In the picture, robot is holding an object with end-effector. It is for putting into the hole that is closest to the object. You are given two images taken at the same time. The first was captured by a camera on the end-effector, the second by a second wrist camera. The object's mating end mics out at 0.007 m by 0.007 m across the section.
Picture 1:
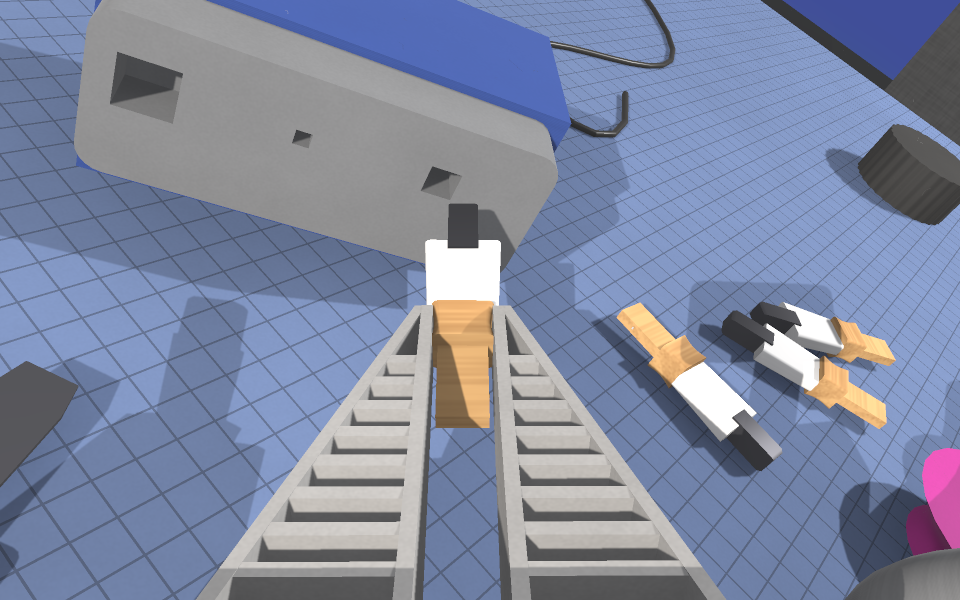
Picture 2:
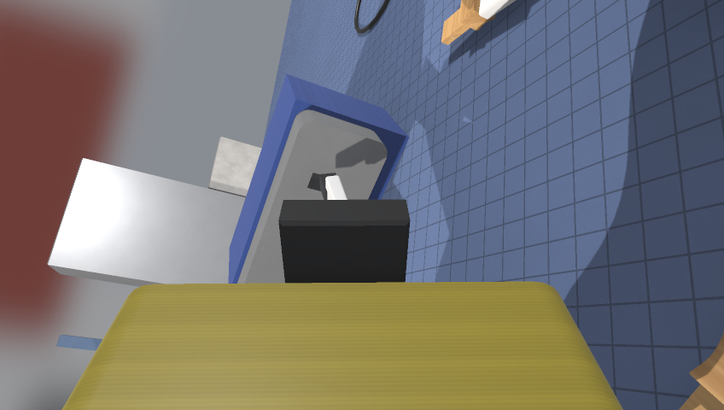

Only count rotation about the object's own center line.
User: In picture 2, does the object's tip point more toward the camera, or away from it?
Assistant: Away

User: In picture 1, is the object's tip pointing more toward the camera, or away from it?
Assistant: Away
